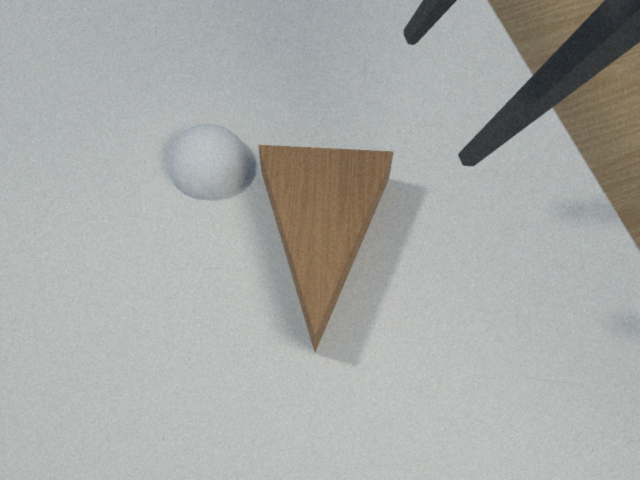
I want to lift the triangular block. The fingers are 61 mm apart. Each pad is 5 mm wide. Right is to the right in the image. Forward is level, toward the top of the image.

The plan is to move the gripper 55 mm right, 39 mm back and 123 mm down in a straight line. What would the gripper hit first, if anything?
Nothing
